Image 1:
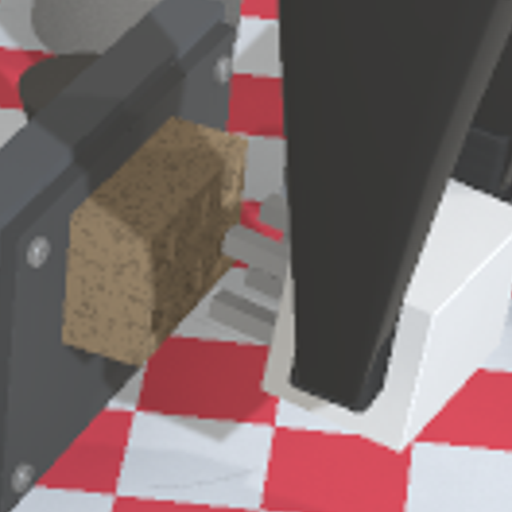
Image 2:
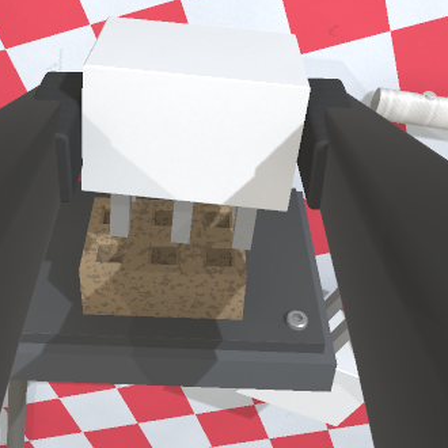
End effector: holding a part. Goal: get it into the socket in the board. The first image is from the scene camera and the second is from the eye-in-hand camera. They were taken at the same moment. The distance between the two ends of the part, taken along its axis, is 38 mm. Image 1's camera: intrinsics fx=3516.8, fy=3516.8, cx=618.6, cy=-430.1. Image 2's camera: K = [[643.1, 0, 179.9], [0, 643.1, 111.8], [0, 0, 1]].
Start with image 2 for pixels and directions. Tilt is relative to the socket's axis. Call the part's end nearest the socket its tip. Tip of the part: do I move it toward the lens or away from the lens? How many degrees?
Away from the lens, 5°
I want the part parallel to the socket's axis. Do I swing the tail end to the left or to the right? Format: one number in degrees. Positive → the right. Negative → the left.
-4
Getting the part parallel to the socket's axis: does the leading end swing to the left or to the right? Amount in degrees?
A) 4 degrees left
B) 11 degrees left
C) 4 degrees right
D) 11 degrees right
C
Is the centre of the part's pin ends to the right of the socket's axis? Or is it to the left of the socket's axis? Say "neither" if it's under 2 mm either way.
right
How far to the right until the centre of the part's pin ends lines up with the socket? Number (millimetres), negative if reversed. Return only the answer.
-3.6
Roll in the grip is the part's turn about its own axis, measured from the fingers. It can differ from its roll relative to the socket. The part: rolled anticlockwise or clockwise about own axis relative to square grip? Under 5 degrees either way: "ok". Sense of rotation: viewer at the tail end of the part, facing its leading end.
ok
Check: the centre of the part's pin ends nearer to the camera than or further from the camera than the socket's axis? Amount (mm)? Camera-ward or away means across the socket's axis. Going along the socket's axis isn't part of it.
nearer, 8.4 mm
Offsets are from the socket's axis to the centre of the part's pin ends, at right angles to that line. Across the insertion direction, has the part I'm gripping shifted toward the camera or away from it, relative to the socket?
It has shifted toward the camera.
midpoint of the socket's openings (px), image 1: [195, 250]
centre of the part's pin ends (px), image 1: [258, 238]
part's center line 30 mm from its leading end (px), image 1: [424, 311]
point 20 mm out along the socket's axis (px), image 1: [308, 285]
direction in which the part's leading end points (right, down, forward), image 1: [-0.90, -0.33, 0.29]
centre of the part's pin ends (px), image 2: [182, 218]
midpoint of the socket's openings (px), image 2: [165, 233]
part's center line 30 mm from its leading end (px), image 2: [195, 87]
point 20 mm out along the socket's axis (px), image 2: [165, 163]
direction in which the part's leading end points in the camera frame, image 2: [-0.08, 0.89, 0.46]
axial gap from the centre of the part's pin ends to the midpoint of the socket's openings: 12.1 mm
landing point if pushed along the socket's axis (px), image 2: [181, 261]
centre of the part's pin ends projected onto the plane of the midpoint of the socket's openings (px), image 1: [189, 217]
